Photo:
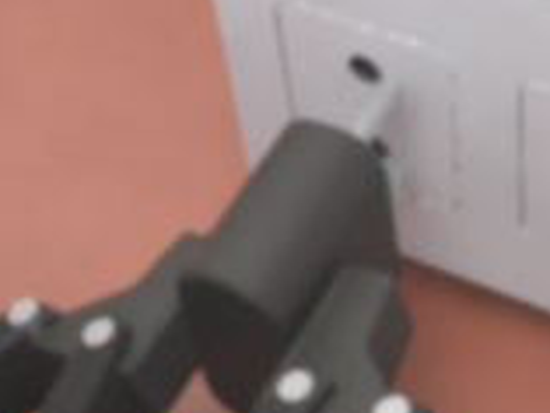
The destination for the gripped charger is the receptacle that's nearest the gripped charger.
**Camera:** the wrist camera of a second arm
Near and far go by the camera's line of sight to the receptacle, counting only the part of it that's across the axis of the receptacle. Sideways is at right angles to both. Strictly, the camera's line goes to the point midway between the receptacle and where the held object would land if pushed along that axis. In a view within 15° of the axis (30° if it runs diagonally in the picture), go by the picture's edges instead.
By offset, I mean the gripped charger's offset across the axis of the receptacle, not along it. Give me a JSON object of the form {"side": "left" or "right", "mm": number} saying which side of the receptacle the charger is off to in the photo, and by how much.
{"side": "right", "mm": 5}
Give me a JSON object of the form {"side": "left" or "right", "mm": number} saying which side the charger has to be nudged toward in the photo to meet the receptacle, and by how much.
{"side": "left", "mm": 5}
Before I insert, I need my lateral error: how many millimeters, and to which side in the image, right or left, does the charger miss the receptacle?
5 mm, right
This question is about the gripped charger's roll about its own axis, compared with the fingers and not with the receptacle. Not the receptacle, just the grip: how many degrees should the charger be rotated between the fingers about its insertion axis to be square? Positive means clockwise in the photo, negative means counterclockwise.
-13°
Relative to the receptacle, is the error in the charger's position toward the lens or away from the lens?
Toward the lens
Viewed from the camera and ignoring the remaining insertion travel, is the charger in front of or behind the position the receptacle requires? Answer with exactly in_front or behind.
in_front
